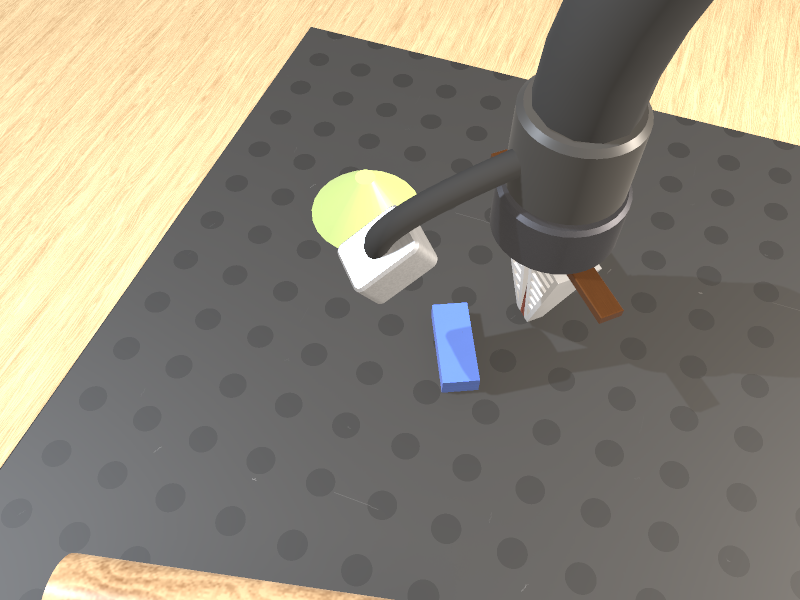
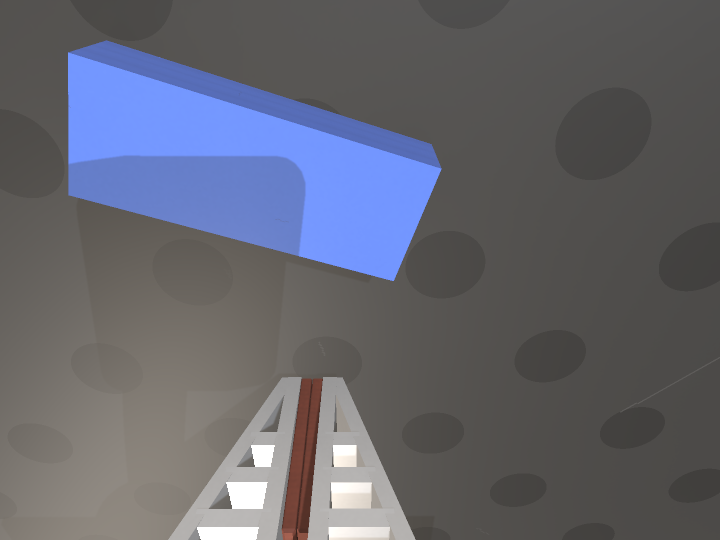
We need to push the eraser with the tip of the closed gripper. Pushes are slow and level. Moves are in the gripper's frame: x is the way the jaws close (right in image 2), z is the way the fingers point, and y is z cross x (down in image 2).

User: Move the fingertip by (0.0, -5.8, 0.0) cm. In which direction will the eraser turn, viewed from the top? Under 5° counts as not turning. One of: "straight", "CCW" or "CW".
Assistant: CCW
